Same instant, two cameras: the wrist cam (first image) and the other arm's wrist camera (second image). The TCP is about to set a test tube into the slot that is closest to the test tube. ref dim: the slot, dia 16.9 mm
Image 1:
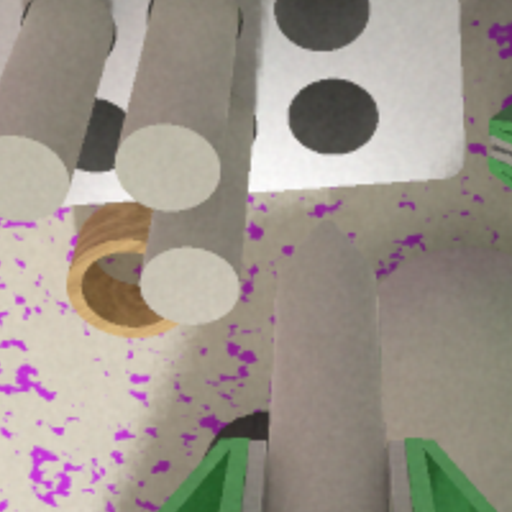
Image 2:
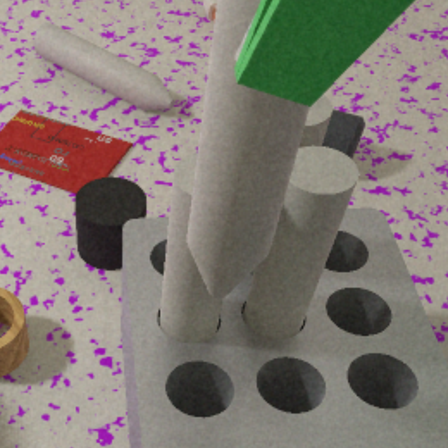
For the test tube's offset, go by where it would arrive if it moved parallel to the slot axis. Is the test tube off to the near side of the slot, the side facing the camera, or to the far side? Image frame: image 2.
far
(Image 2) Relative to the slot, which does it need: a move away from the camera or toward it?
toward
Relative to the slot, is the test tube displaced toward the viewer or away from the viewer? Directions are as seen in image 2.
Away from the viewer
